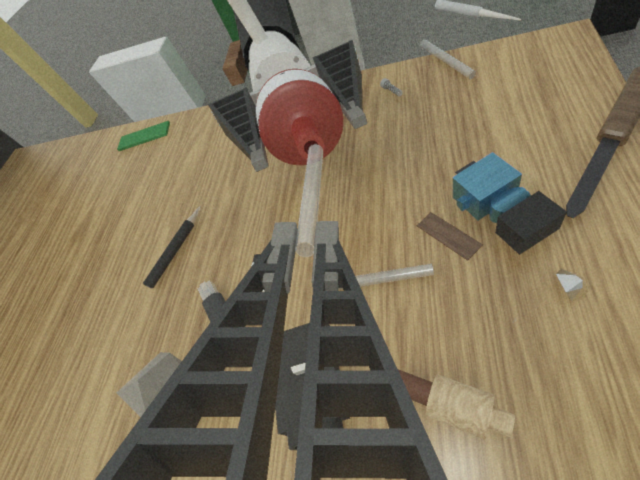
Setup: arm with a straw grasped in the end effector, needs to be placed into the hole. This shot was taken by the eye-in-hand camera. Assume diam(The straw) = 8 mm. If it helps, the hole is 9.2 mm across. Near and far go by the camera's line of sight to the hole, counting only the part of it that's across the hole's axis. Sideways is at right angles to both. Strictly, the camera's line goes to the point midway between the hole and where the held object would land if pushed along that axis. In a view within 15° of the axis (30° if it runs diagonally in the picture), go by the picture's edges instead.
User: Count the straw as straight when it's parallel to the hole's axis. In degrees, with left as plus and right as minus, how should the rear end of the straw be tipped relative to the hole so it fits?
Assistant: -14°
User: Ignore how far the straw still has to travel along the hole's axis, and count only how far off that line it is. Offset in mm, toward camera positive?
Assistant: 5.5 mm
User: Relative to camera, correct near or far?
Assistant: Far
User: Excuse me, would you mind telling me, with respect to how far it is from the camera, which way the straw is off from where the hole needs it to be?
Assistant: Too near the camera
